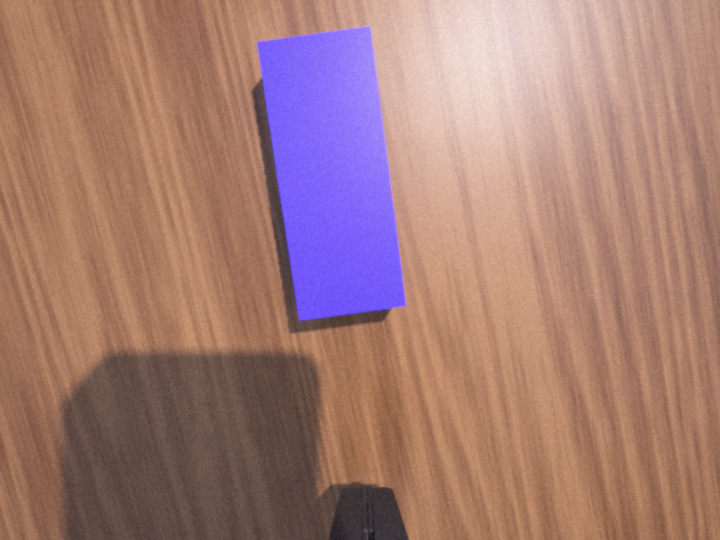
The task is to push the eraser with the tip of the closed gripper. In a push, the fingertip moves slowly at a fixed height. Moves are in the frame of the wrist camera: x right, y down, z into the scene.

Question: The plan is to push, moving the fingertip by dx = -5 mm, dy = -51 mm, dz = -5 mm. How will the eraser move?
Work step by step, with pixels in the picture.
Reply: The push goes from (366, 497) to (345, 275).
In the picture, it goes mostly up.
The center of mass is at (335, 181).
The push's line passes through the center of mass.
Pushing up, through the center of mass, slides it with almost no turn.
Answer: It slides along with almost no turn.
